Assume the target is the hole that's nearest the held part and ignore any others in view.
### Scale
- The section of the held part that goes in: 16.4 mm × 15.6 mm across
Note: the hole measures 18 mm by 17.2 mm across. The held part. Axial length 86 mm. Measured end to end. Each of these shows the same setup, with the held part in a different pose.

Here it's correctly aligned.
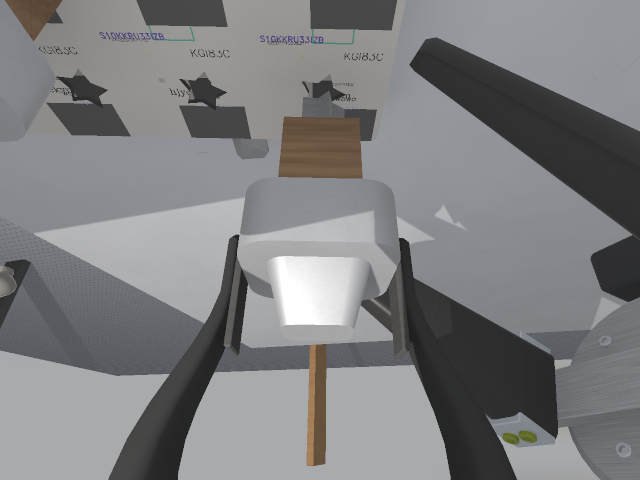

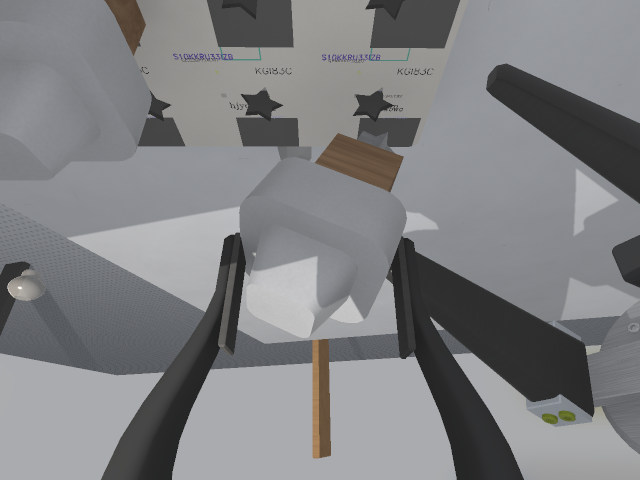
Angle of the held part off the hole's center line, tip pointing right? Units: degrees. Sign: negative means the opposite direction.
19.2
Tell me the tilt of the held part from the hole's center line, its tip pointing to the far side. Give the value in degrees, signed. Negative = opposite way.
21.0
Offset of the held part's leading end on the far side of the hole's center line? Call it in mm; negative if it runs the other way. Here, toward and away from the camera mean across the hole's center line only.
5.0
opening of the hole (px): (371, 105)
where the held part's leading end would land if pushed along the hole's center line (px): (372, 114)

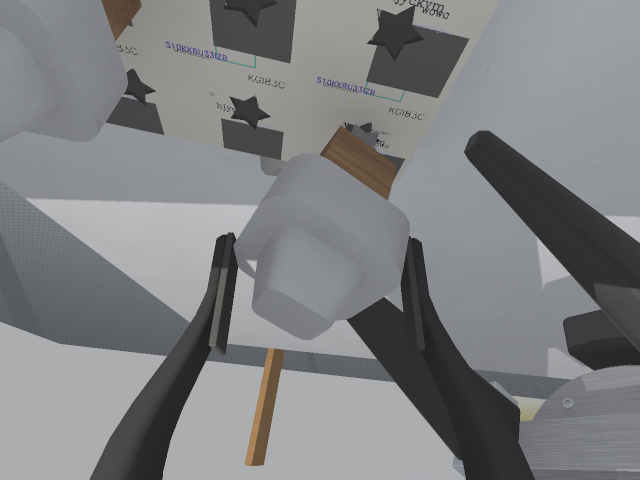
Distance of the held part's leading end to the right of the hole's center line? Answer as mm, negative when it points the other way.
1.5
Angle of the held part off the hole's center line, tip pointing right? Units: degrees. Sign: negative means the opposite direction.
9.1
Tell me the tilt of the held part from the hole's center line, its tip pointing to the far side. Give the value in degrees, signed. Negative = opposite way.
13.2
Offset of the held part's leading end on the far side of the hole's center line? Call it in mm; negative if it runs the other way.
-0.7
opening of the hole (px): (359, 136)
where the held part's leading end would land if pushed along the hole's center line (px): (363, 135)
